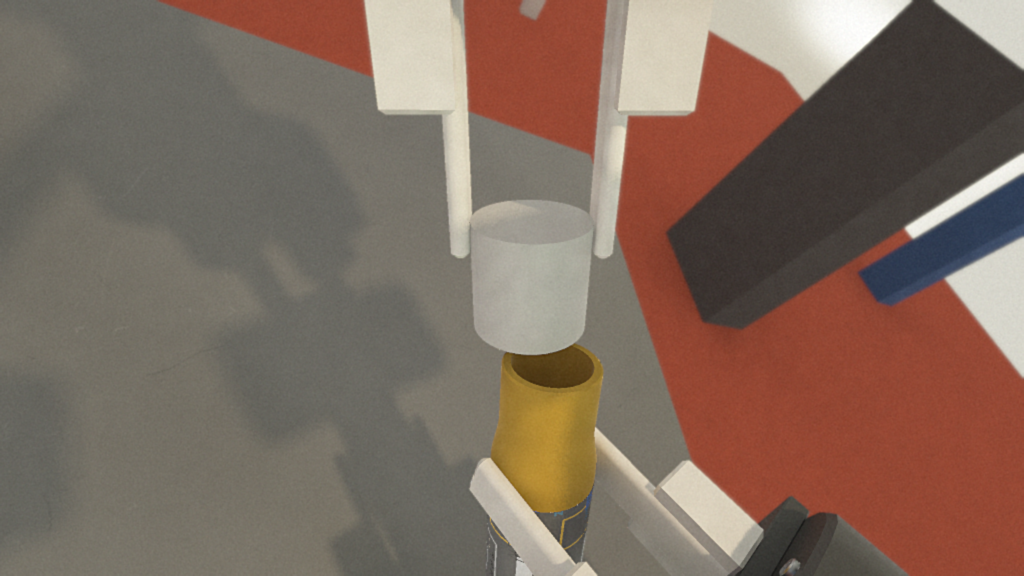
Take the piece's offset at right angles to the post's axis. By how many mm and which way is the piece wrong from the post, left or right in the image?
6.6 mm left
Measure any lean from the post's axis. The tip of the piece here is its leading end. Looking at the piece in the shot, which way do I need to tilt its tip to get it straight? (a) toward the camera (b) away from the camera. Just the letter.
a
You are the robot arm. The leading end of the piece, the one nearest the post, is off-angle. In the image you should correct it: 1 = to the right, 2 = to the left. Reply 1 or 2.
2
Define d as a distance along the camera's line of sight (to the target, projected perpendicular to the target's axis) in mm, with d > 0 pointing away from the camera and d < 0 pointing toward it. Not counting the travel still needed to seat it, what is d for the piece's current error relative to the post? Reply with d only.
10.3
